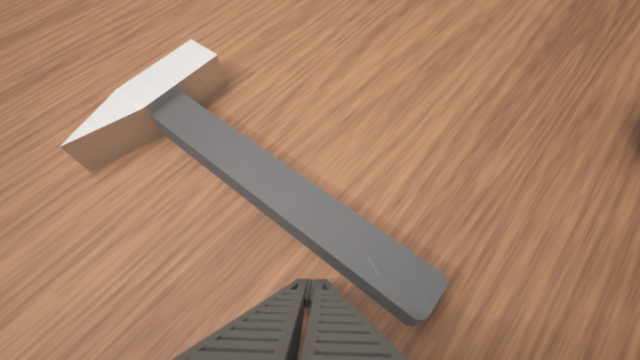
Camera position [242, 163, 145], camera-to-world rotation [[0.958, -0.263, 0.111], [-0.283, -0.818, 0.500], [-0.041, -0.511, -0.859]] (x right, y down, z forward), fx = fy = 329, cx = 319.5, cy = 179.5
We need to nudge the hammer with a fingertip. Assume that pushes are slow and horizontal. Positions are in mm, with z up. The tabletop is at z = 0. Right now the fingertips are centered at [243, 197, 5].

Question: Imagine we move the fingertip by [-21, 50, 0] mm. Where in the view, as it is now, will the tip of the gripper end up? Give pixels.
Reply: [242, 196]

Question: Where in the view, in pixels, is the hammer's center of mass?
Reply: [172, 106]

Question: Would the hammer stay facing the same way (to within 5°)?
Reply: Yes.

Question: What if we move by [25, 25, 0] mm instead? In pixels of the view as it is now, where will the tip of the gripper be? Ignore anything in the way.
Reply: [349, 214]

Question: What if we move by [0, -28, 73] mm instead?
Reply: [328, 334]
